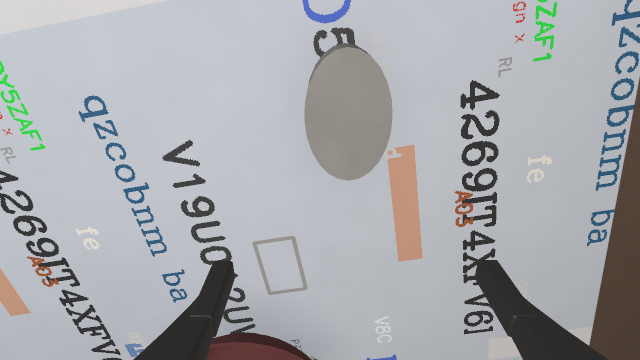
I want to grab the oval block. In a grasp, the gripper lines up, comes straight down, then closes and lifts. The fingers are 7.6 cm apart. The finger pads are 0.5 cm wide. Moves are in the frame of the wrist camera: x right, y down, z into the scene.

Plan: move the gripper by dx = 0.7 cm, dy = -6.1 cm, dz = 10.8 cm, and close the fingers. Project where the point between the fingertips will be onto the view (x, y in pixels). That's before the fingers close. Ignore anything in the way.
[348, 126]

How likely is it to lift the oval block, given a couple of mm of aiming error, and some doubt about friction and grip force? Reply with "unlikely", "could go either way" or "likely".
likely
